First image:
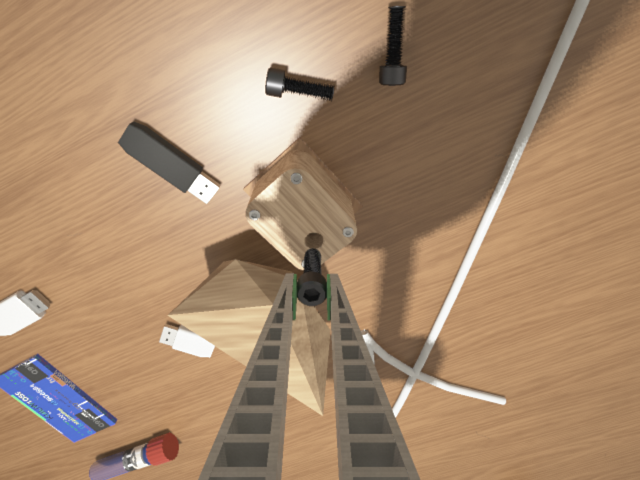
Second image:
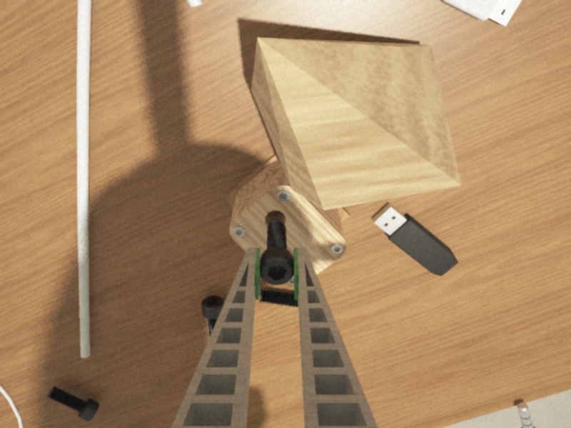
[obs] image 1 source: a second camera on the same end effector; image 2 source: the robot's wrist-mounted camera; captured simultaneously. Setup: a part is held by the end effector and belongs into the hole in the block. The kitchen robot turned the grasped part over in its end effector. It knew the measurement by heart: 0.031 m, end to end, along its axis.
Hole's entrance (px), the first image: [314, 241]
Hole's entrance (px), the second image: [275, 220]
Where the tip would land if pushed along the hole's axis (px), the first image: [312, 244]
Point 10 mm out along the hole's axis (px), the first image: [314, 251]
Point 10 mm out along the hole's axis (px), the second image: [275, 231]
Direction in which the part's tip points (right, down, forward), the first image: [0.01, -0.47, 0.88]
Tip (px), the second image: [276, 227]
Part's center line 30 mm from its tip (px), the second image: [276, 270]

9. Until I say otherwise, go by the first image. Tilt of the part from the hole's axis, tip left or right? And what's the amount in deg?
Right, 1°
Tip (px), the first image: [312, 255]
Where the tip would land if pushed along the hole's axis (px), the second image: [276, 216]
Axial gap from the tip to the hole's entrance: 10 mm
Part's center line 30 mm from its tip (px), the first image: [311, 293]

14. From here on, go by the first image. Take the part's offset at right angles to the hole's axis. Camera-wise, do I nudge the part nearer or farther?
nearer

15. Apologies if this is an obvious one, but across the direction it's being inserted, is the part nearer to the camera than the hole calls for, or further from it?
further

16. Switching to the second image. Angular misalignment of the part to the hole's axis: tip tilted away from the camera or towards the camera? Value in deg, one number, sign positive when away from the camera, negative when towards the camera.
0
